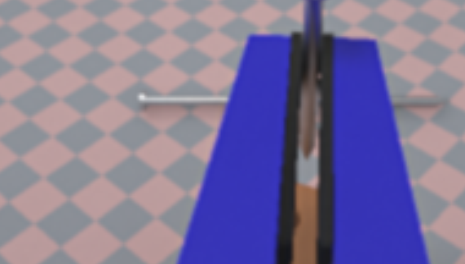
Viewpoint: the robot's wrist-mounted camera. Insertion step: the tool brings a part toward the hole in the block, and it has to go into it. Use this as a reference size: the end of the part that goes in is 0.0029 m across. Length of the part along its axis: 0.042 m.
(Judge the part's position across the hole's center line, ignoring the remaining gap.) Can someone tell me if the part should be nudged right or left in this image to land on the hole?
It should be nudged left.
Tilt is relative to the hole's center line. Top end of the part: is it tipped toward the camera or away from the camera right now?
toward
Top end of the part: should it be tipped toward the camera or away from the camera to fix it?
away
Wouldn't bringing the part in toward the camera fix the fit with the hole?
Yes
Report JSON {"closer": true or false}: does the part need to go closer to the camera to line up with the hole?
{"closer": true}
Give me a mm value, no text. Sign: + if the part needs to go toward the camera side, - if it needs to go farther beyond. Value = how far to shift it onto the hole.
2
